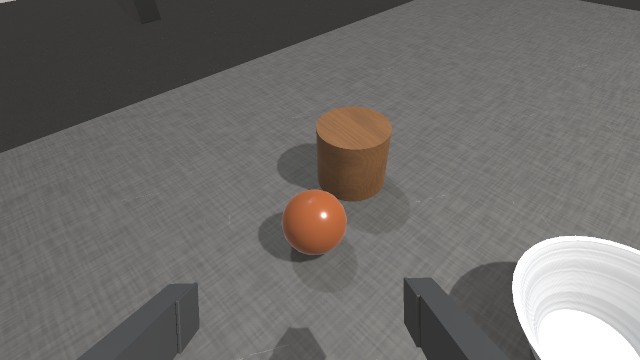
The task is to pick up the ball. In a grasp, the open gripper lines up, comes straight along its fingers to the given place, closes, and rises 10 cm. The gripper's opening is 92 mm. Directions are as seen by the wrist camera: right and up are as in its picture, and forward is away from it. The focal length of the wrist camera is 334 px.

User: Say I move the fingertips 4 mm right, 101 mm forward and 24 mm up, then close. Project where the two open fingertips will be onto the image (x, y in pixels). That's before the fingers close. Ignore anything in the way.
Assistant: [252, 222] and [374, 219]

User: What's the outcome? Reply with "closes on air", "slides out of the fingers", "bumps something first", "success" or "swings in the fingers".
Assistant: success
